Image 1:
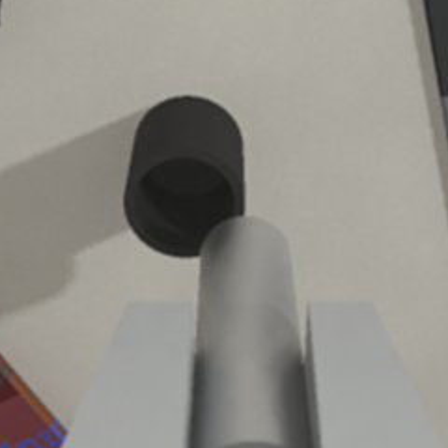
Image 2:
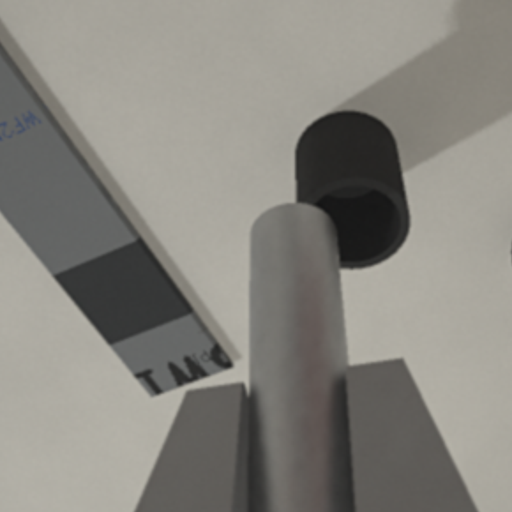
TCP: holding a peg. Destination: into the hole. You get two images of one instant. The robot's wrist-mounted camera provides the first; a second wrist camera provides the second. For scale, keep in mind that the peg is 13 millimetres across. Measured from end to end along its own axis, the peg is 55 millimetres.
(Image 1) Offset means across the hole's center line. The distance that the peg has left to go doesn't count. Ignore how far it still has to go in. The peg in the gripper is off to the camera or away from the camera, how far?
Away from the camera, 4.7 mm.
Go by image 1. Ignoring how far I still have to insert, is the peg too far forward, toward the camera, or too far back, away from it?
It's too far back.
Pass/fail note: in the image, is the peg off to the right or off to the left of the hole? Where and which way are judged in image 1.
Off to the right
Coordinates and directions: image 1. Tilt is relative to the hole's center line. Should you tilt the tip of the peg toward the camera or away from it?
toward
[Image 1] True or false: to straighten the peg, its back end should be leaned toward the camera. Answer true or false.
false
